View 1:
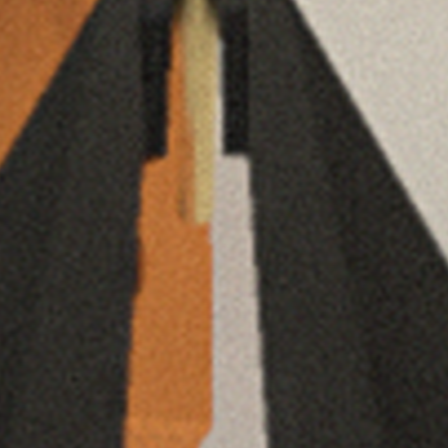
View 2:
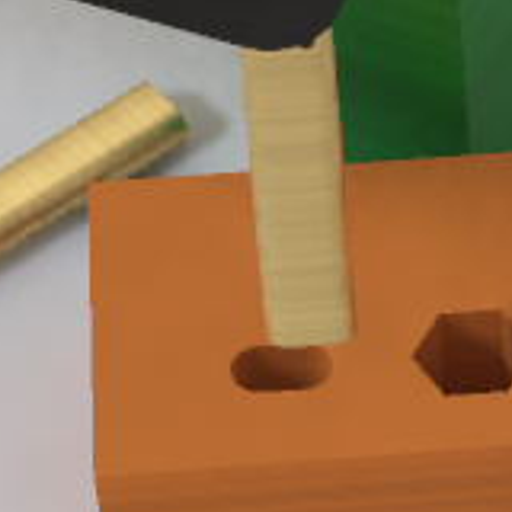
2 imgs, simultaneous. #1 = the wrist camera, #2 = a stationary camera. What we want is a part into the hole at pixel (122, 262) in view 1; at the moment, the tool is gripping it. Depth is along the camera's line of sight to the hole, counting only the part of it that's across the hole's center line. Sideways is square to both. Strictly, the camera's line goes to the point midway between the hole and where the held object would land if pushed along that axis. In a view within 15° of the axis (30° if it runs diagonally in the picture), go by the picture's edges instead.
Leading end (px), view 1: x=195, y=193
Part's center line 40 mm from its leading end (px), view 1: x=195, y=18
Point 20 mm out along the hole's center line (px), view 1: x=152, y=191
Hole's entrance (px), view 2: x=282, y=366
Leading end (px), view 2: x=311, y=332
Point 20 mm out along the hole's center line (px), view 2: x=268, y=248
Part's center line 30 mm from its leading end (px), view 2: x=290, y=100
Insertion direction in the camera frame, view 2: [-0.01, 0.63, 0.78]
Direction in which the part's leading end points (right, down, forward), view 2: [0.01, 0.80, 0.60]
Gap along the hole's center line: 14.4 mm
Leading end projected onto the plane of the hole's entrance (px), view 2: x=321, y=416
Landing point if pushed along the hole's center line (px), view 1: x=172, y=242
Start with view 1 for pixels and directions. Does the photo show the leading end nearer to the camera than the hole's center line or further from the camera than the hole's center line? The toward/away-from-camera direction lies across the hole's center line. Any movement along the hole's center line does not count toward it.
Further
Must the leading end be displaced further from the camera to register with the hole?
No
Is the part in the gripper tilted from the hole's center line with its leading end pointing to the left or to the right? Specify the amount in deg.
Right, 13 degrees
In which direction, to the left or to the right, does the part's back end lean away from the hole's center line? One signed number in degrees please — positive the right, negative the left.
-13
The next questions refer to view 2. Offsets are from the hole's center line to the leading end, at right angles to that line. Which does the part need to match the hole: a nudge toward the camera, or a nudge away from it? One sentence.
It needs a nudge away from the camera.
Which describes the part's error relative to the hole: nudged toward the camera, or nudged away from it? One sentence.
It's nudged toward the camera.
